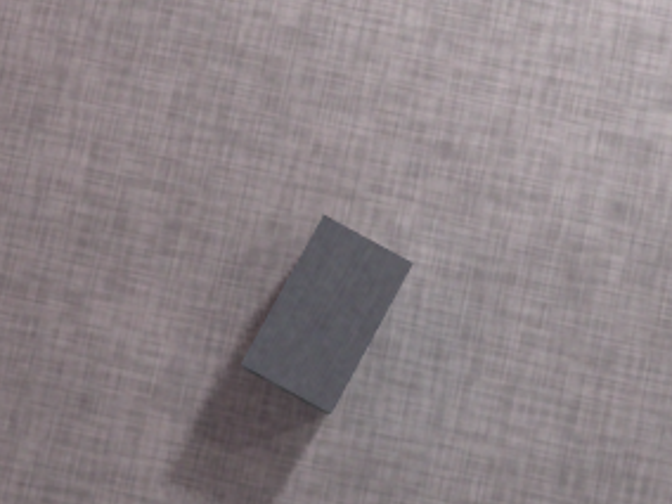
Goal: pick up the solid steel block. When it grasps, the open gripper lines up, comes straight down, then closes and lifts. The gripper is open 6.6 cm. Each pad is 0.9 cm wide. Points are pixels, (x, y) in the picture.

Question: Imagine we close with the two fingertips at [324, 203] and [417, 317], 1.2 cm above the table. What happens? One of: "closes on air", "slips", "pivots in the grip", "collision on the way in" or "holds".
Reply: slips
